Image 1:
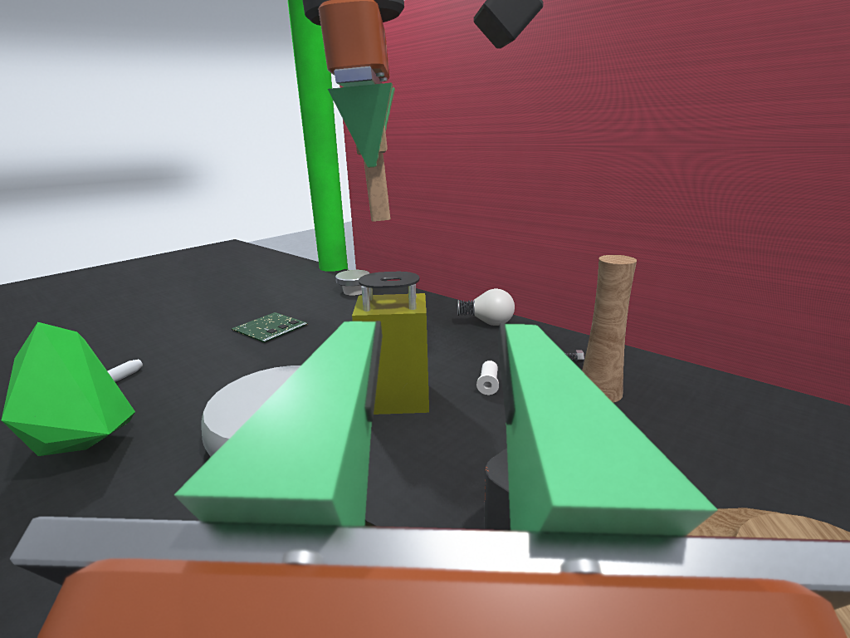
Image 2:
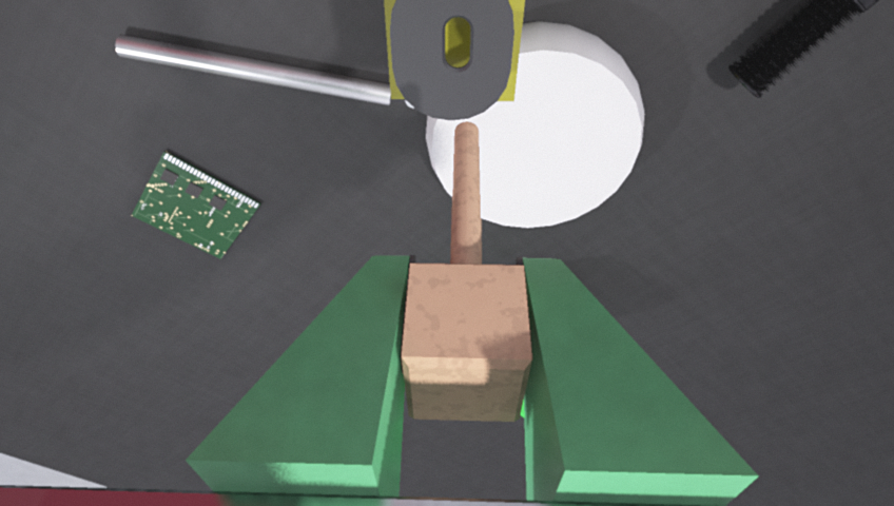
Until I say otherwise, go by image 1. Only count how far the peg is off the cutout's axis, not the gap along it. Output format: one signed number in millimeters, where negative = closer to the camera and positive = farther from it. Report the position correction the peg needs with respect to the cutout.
3
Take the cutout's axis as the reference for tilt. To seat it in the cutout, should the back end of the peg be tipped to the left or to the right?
right
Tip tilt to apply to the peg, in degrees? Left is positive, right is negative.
+3°
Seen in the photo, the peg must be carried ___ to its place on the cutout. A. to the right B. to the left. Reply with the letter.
A
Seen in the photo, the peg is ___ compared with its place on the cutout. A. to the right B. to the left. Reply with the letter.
B
